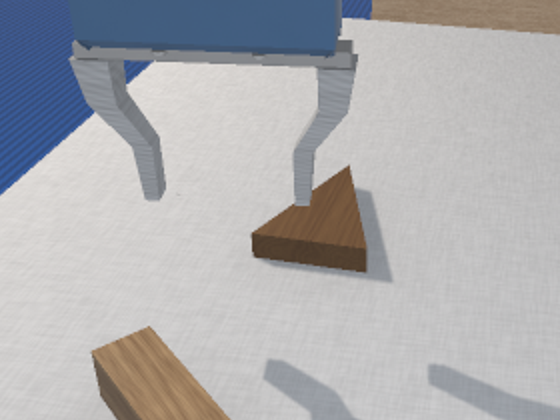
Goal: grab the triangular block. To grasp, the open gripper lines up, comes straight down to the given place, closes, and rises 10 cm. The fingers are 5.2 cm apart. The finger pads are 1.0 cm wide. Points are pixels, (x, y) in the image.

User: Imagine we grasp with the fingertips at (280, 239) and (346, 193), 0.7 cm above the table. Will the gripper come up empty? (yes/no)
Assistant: yes
